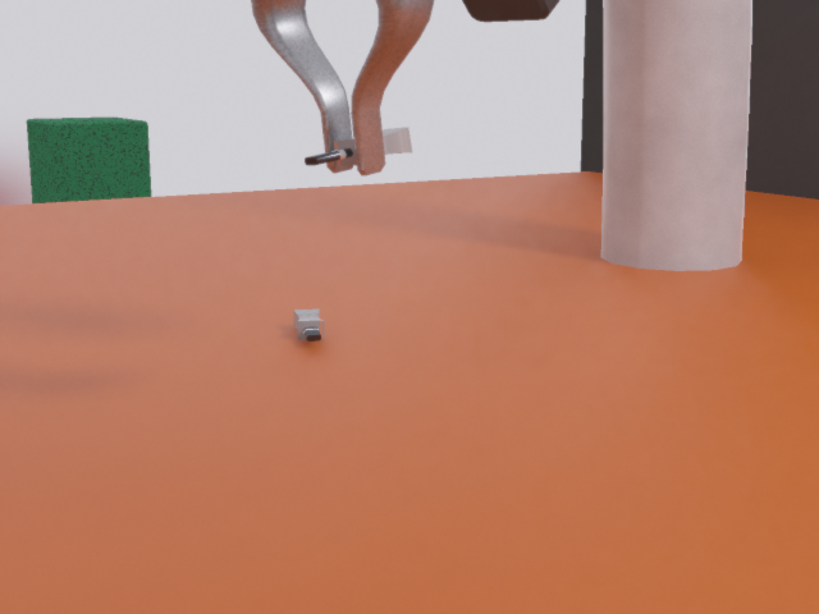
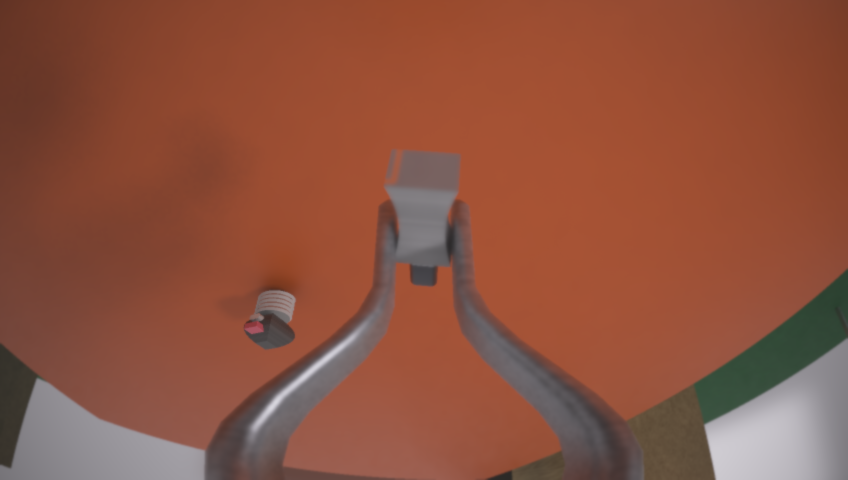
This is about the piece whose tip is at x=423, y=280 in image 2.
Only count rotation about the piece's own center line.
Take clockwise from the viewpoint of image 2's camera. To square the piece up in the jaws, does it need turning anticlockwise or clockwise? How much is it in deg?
anticlockwise, 6°
